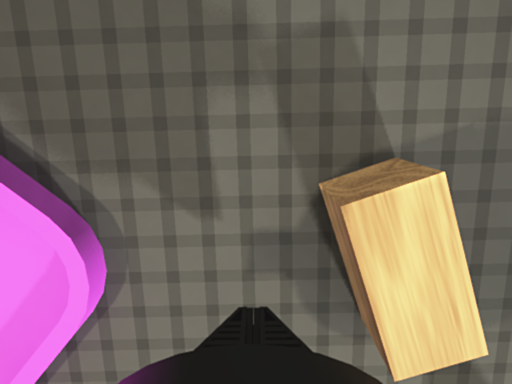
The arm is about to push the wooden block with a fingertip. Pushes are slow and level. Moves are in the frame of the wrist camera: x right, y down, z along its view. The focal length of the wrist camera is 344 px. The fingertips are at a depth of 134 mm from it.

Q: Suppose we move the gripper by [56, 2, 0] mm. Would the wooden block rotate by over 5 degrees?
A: Yes.
